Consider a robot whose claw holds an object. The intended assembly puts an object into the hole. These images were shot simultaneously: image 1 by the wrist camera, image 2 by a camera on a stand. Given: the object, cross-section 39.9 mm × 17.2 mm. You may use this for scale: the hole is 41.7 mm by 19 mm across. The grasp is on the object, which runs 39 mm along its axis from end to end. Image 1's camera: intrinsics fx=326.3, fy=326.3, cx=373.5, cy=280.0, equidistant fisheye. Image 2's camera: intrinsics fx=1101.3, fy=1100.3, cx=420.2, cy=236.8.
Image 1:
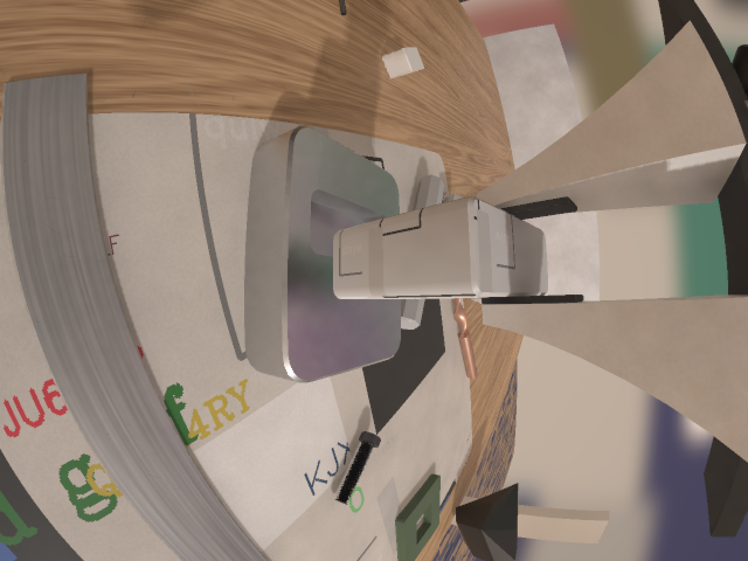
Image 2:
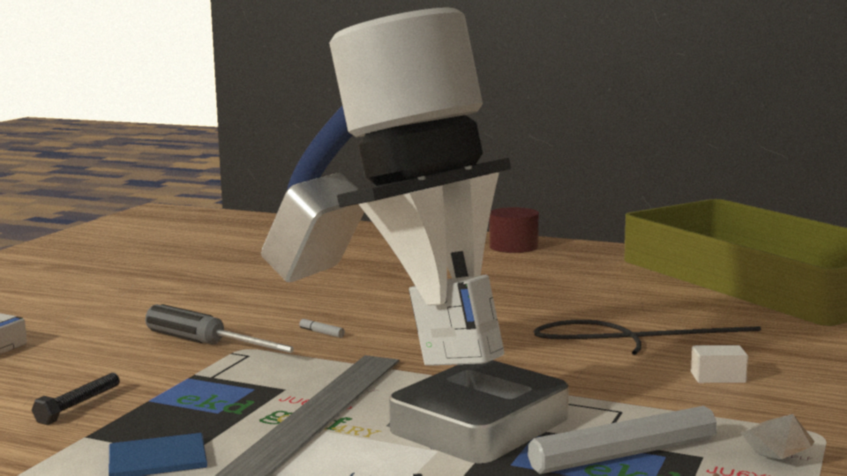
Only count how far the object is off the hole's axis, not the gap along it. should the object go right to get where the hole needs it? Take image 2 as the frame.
yes
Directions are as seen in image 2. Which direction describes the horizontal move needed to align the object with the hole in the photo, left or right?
Right
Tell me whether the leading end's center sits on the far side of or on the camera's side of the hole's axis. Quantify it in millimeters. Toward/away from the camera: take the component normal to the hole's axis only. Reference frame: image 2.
7.8 mm to the camera's side
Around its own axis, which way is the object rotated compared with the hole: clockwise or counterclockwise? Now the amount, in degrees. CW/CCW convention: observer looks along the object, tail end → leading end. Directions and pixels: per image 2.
0.0 deg
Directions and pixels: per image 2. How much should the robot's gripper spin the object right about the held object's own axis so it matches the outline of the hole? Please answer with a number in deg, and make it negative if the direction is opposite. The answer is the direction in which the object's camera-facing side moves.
0.0
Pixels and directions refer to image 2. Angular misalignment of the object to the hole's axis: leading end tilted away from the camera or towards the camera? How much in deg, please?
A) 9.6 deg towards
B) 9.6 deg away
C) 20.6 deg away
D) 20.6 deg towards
A
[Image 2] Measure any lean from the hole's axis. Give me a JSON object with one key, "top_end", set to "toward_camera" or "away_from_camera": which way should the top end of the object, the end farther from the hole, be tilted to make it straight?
{"top_end": "toward_camera"}
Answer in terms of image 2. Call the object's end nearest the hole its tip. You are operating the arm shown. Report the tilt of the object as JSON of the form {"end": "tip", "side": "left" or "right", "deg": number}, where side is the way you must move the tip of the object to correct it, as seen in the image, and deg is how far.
{"end": "tip", "side": "left", "deg": 11.5}
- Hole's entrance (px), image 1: [355, 231]
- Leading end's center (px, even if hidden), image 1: [389, 268]
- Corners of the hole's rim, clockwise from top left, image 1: [311, 186], [387, 216], [388, 265], [309, 252]
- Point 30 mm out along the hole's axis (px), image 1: [442, 219]
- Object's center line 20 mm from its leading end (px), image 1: [447, 262]
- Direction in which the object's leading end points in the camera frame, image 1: [-0.67, 0.05, 0.74]
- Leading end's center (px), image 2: [464, 360]
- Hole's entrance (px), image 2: [488, 383]
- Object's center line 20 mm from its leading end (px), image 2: [455, 319]
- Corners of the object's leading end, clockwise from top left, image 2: [424, 365], [445, 357], [504, 354], [484, 363]
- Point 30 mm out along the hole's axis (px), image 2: [488, 326]
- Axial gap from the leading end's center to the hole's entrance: 15.3 mm
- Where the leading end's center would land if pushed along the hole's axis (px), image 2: [464, 389]
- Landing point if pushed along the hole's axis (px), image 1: [346, 271]
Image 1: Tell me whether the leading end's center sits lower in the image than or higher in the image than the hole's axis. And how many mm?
12.4 mm lower
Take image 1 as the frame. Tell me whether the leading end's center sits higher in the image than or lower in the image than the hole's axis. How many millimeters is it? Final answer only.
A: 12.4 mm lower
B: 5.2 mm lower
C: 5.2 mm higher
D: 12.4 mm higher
A
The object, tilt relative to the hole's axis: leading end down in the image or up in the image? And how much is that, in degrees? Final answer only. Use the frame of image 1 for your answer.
2.9 deg down
